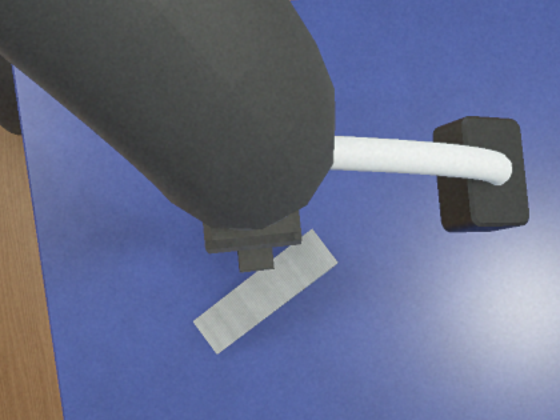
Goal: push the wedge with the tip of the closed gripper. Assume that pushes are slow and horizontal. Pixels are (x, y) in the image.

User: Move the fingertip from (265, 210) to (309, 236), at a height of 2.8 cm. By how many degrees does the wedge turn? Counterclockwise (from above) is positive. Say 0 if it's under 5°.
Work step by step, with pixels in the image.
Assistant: In the image, it goes mostly right.
The center of mass is at (280, 280).
The push's line passes above the center of mass.
Pushing right, above the center of mass, turns it clockwise.
Answer: -15
